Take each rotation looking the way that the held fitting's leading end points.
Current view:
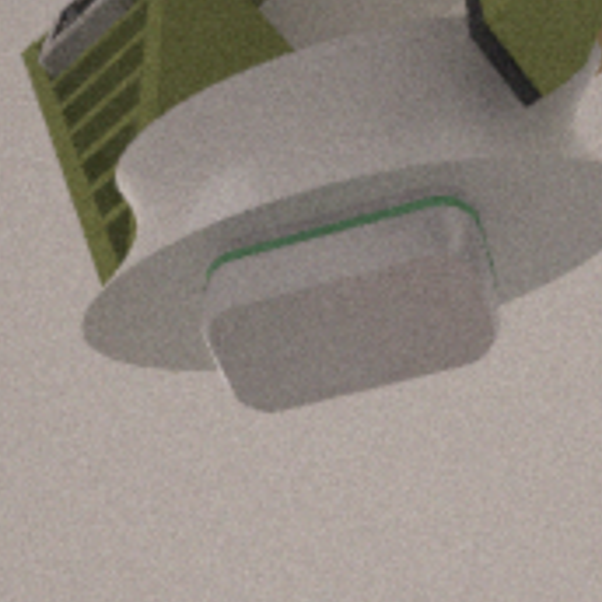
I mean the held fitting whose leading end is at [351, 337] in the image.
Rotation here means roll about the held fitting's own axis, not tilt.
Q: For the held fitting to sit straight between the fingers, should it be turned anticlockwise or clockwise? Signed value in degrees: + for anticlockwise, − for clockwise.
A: -23

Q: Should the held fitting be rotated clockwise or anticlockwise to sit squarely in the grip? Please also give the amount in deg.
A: Clockwise, 23°
